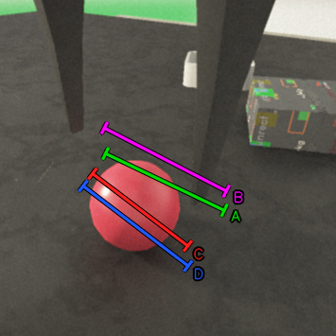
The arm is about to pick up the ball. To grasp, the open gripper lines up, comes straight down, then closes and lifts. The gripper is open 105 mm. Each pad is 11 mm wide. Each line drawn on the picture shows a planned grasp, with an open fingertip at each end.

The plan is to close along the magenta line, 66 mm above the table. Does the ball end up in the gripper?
No
